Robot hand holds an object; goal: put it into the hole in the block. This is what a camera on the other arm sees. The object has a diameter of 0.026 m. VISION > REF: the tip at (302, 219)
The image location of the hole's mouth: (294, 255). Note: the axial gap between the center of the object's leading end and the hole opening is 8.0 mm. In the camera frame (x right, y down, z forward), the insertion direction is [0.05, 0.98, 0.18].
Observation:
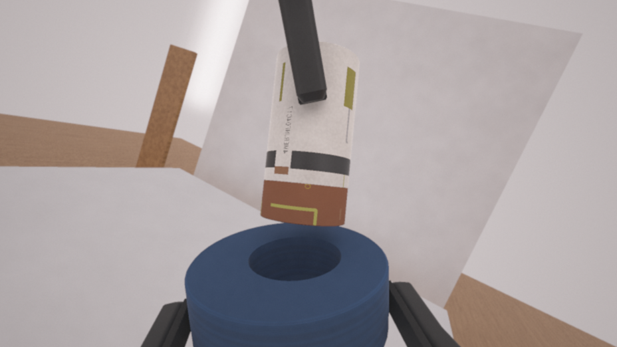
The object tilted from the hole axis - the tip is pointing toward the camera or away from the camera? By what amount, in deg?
Toward, 13°
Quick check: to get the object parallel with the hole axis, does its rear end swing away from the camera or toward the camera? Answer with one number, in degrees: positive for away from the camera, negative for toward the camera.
-13
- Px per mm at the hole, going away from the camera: 1.6
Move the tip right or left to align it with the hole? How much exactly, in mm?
Left, 2.8 mm
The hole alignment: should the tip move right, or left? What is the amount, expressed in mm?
Left, 2.8 mm
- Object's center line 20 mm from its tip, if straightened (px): (298, 155)
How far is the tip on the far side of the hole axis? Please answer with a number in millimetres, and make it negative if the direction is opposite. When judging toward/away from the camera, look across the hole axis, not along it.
7.3
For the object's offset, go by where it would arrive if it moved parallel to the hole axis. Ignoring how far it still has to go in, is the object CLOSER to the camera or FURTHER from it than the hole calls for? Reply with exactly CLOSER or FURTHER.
FURTHER
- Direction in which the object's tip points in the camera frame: [-0.10, 0.99, -0.04]
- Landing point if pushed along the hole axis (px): (303, 244)
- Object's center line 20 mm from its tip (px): (308, 155)
